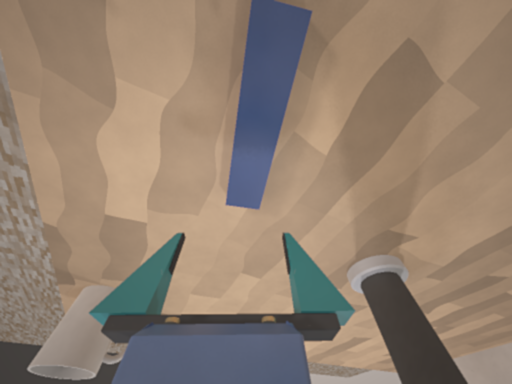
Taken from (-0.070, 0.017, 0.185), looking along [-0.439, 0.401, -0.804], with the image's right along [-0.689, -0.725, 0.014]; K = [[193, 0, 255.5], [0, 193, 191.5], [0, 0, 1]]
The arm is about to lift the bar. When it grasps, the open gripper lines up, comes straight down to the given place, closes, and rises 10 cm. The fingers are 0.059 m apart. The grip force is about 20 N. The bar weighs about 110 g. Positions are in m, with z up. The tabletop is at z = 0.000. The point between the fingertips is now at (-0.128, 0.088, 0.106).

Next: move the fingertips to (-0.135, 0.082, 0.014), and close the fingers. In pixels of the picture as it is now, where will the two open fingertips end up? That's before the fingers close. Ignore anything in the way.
(220, 163) and (280, 163)

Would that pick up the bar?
Yes
